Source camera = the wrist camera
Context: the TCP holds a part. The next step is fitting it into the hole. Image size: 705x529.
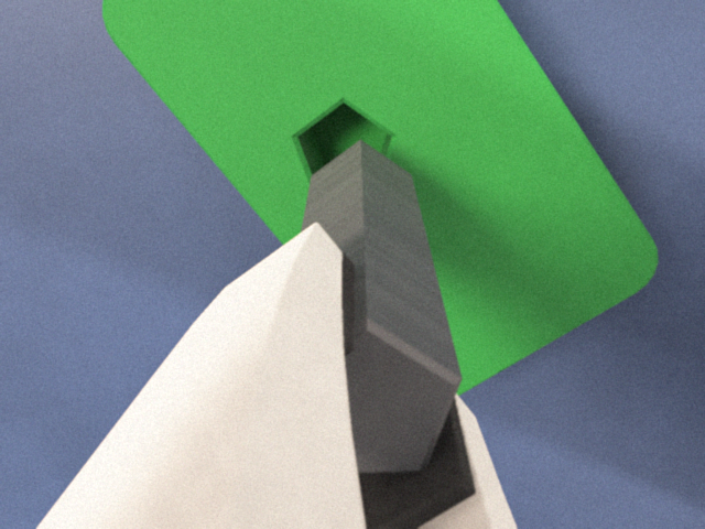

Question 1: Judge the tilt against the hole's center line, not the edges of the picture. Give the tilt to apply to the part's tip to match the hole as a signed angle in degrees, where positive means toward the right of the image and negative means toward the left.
+3°
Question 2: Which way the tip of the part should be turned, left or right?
It should be turned to the right.
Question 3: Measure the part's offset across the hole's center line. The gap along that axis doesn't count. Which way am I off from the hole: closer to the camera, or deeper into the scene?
Deeper into the scene.
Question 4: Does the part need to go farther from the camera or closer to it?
Closer to the camera, by 2.9 mm.
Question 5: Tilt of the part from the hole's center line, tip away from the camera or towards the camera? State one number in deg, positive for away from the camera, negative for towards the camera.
3
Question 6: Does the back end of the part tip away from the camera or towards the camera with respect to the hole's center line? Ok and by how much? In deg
3° towards
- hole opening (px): [344, 152]
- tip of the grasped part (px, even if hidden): [361, 189]
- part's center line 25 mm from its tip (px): [362, 234]
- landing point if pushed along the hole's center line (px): [364, 170]
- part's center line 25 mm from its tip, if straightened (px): [354, 239]
